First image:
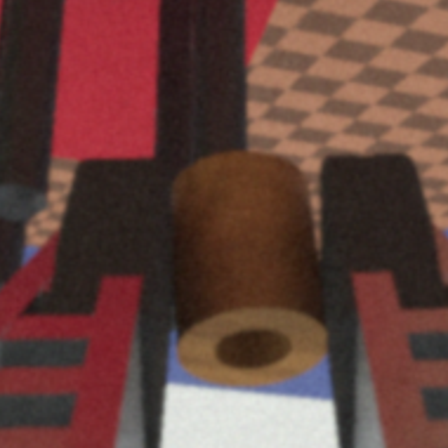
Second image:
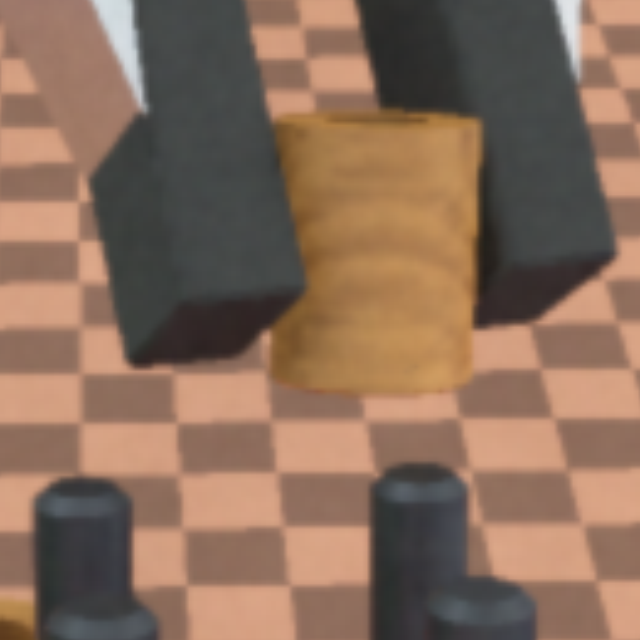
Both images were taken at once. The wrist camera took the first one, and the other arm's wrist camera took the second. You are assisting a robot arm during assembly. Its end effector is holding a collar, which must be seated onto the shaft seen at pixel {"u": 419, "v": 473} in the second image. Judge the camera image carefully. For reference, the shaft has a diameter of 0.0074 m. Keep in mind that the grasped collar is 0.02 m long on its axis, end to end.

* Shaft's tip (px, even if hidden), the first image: [219, 235]
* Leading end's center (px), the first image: [239, 192]
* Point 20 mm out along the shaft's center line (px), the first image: [219, 387]
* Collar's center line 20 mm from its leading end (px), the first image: [253, 348]
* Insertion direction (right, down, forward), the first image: [-0.02, -0.82, 0.57]
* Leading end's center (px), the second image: [369, 378]
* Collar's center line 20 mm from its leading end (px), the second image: [376, 121]
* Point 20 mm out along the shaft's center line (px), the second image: [422, 207]
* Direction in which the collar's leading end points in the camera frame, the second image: [-0.02, 0.97, 0.23]
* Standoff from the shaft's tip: 3.0 mm
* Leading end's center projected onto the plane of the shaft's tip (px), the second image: [369, 415]
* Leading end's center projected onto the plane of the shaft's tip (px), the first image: [239, 170]
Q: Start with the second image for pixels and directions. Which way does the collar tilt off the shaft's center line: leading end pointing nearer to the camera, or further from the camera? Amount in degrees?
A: Nearer, 6.0°
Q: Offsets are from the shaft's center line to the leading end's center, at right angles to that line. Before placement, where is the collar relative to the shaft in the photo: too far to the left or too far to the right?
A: It's too far to the left.
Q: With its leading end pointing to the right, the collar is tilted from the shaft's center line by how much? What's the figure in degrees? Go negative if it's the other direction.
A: -1.1
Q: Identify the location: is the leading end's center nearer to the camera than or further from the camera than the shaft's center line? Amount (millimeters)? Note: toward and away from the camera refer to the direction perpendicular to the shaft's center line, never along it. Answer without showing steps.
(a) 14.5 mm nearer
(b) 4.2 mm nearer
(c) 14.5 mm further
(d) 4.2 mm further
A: c
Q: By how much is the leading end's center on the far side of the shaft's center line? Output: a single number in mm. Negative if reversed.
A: 14.5
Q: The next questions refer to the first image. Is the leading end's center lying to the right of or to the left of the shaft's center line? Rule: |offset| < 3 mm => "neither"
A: neither
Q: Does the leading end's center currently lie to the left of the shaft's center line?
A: No
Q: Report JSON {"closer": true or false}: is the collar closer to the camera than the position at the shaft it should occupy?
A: {"closer": true}
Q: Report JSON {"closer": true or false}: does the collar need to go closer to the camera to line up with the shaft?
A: {"closer": false}
